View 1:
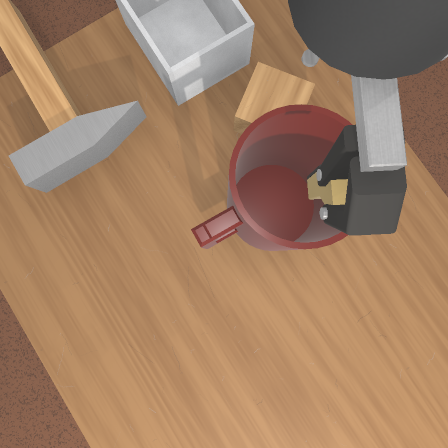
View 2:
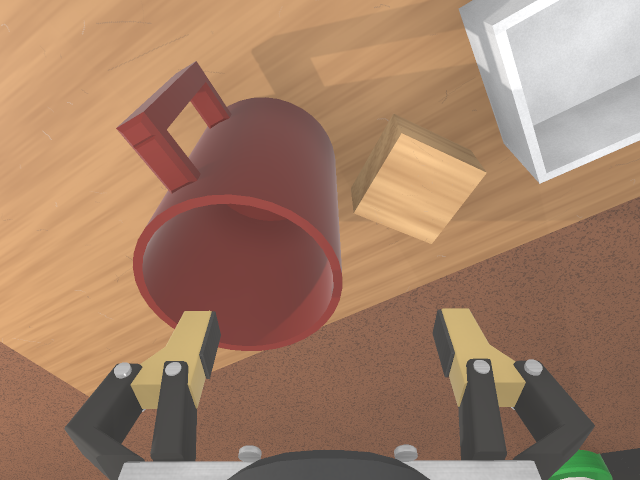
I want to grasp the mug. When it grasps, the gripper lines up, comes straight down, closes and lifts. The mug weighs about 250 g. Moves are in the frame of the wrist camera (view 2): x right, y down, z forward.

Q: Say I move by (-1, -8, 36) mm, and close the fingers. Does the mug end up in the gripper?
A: Yes

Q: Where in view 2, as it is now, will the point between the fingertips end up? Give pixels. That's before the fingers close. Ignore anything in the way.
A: (323, 287)
